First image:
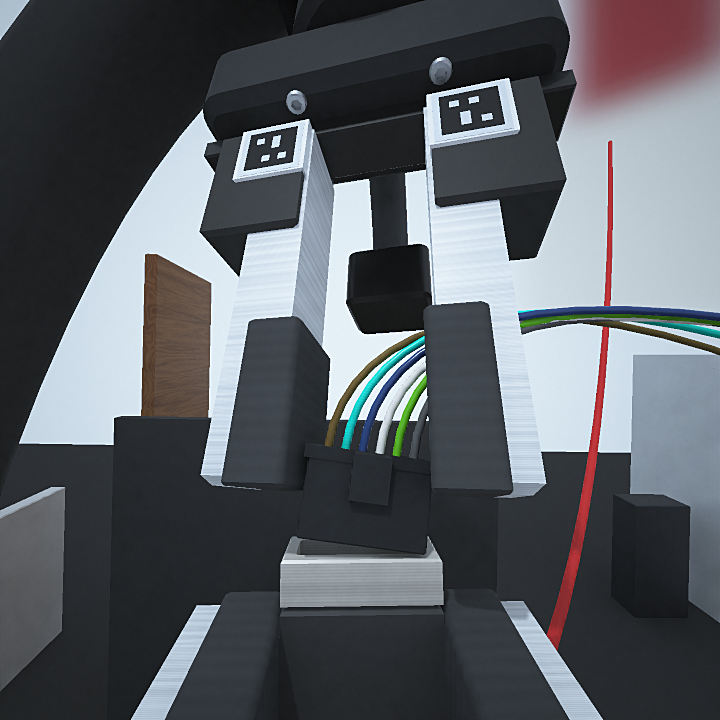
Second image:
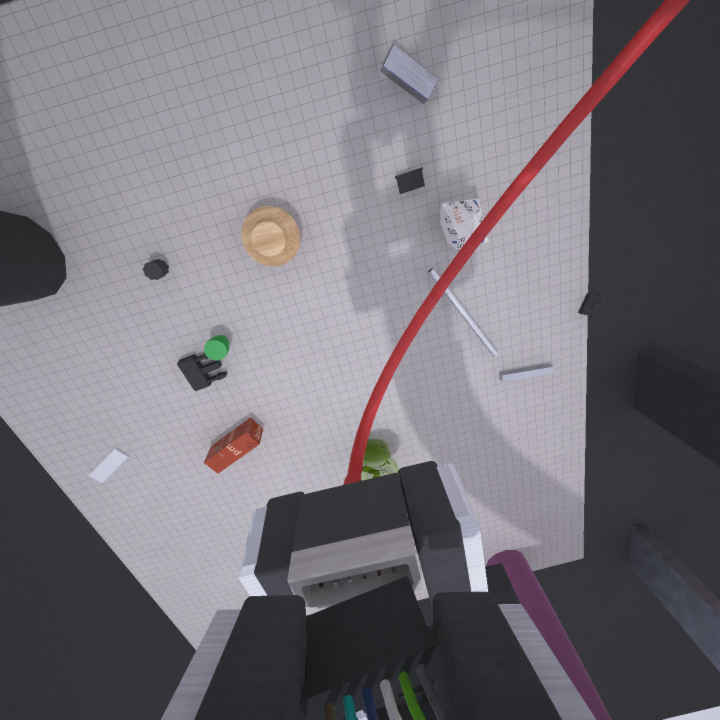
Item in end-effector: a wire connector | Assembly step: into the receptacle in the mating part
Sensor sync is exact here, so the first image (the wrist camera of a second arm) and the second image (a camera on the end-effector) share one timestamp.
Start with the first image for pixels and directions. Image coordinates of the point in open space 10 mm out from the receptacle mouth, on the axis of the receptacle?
[360, 486]

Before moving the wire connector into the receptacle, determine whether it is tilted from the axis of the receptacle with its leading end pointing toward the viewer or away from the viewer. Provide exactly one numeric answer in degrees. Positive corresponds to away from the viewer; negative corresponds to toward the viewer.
-7.0

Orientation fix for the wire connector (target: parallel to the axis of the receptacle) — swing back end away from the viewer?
No

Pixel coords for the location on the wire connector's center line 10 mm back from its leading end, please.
[367, 478]

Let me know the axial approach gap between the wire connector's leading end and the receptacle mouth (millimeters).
2 mm

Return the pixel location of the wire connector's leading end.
[360, 541]

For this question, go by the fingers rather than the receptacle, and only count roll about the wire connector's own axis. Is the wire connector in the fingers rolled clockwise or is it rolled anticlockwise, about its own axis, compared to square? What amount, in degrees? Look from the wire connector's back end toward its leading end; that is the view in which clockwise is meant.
Anticlockwise, 16.6 degrees

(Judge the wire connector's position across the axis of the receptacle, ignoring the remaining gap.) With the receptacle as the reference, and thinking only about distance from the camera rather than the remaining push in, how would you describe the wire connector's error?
Closer to the camera than the target

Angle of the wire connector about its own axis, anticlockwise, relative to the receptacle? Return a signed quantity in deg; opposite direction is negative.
+2.5

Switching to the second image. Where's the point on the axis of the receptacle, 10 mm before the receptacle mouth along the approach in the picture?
[360, 642]

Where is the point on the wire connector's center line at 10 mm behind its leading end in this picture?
[370, 658]

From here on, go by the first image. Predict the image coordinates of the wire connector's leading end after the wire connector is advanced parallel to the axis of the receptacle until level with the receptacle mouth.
[360, 553]

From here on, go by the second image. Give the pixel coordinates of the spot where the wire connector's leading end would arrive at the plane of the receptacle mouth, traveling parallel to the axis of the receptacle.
[360, 596]

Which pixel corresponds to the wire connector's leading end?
[360, 605]

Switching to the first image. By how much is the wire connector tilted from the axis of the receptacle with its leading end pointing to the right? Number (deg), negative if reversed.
-8.1

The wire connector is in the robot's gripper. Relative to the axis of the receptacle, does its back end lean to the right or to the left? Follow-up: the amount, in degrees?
Right, 8.1 degrees

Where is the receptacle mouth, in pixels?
[360, 546]

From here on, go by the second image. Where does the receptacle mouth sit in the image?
[357, 586]
